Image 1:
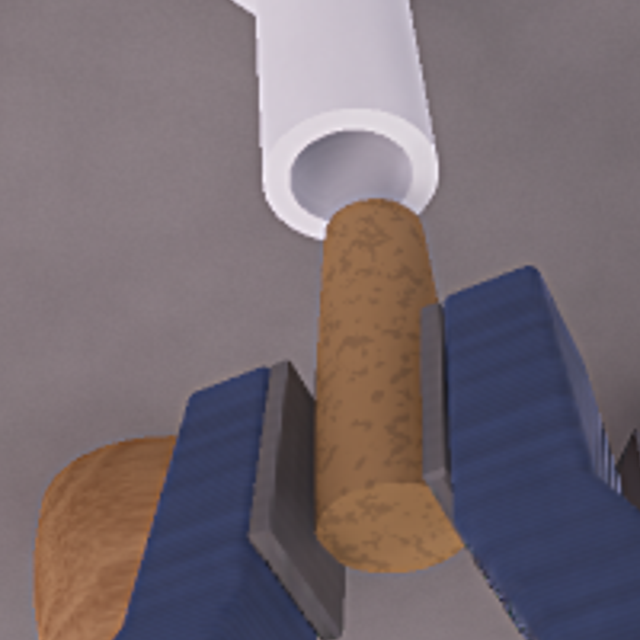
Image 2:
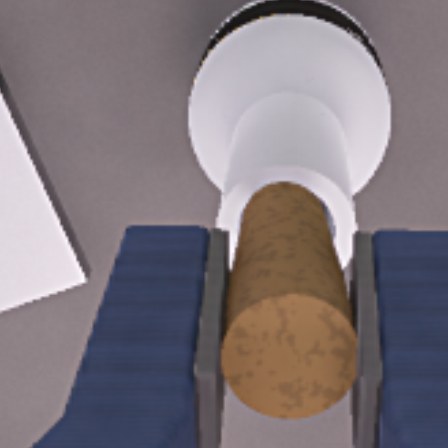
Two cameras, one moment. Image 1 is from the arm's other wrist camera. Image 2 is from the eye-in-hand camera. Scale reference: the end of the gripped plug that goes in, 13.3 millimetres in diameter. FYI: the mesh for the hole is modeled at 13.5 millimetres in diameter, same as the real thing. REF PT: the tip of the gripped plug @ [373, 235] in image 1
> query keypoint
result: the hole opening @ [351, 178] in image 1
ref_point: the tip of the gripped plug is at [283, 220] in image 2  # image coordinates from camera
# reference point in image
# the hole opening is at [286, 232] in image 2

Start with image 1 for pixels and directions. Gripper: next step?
Tilt the gripped plug's tail end 2.0° right, pivoting on its tip. Move the gripped plug 2 mm left and 4 mm closer to the camera. Then slide it straight in.
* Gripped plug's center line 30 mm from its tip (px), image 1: [390, 459]
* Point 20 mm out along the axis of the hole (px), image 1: [366, 311]
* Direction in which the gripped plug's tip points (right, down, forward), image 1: [-0.06, -0.72, 0.69]
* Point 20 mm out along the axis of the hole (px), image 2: [284, 293]
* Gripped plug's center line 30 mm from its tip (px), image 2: [288, 323]
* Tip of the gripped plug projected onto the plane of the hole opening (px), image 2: [284, 205]
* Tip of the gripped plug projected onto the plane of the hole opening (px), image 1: [369, 200]
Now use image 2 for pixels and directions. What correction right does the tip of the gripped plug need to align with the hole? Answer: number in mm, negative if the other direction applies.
0
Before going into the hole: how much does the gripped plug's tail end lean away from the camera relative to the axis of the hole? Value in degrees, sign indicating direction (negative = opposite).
+0.7
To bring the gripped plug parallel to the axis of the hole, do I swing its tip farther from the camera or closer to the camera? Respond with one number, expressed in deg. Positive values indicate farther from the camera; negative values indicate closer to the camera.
+0.7
